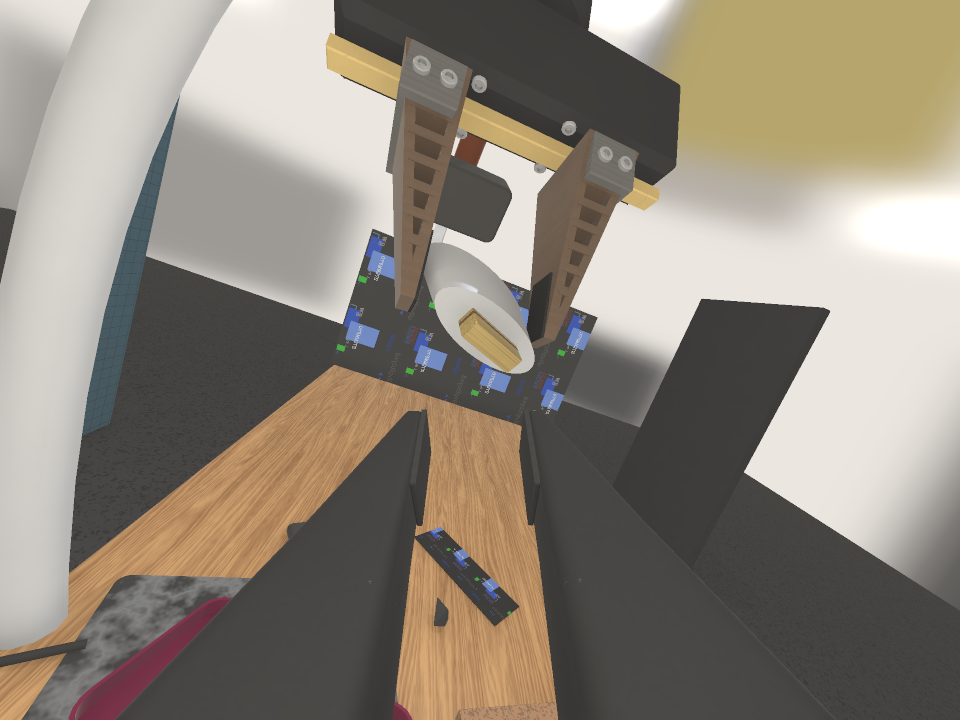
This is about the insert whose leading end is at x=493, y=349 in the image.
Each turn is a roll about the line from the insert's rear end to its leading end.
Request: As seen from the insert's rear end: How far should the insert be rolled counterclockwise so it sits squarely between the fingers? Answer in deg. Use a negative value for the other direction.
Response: -26
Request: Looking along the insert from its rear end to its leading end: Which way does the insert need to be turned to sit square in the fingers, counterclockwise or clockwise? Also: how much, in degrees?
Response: clockwise, 26 deg
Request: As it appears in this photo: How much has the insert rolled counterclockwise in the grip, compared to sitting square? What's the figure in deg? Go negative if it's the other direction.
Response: -26
